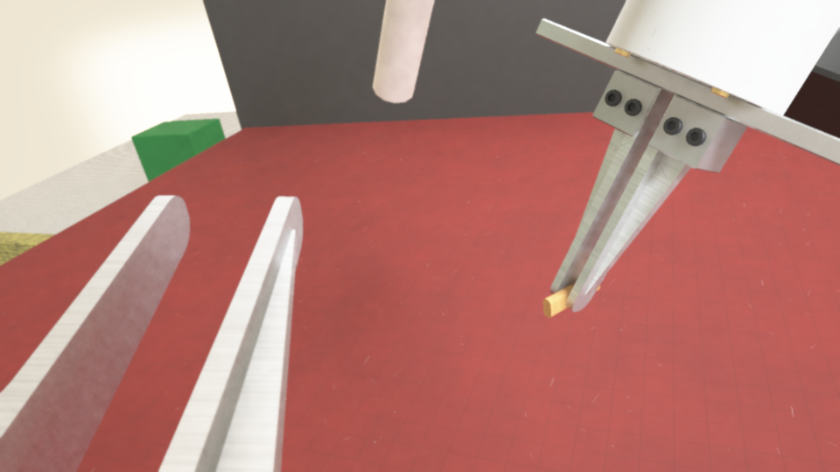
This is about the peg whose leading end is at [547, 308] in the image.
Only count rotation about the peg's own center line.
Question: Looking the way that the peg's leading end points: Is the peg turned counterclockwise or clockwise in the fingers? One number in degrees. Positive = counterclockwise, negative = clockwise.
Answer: -16

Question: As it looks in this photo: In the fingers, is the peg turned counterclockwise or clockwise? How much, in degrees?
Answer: counterclockwise, 16 degrees

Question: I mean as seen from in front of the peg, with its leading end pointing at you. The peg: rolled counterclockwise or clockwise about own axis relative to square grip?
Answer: counterclockwise

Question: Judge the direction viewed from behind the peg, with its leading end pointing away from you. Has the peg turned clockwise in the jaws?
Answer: yes
